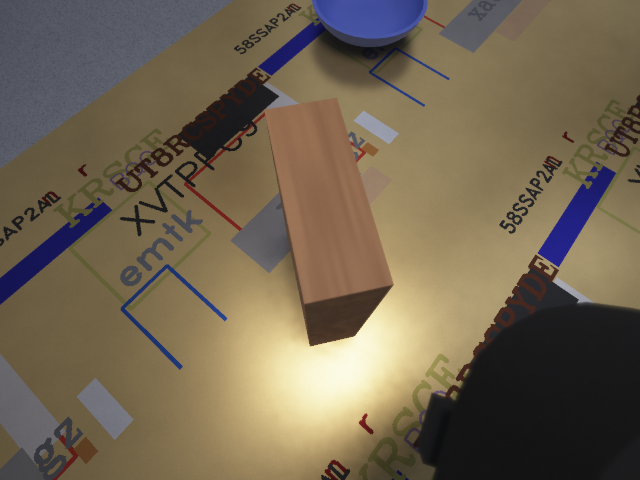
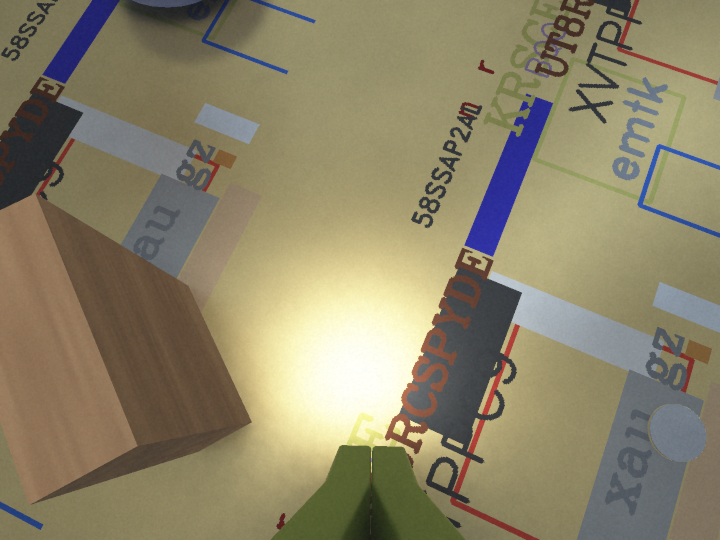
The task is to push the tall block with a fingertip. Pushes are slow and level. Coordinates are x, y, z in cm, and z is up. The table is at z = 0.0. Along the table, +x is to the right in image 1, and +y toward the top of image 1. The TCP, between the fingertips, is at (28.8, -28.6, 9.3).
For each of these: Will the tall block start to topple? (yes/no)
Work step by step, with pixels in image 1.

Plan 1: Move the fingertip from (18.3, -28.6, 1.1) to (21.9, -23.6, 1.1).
Center of mass: (320, 249)
Path: (245, 385) to (317, 289)
The push is 1.1 cm up, and the edge of the base is 1.5 cm past the center of mass.
Tipping takes table friction over about 1.4, and most tables have less.
Answer: no
